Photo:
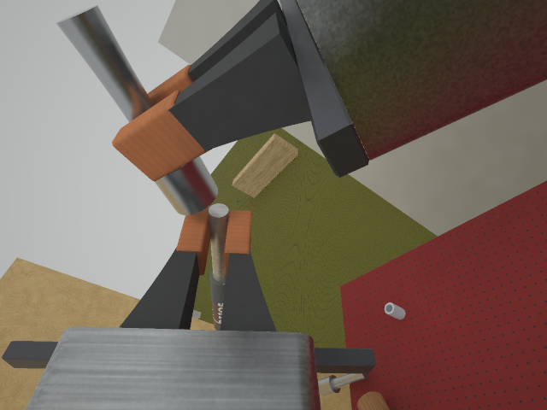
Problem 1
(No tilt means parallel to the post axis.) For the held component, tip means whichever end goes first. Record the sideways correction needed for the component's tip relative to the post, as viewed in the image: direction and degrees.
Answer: Left, 21.8°
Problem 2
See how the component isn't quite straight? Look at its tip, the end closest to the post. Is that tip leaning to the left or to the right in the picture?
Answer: Right
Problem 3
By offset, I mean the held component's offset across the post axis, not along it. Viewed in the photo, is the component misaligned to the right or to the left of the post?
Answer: Left
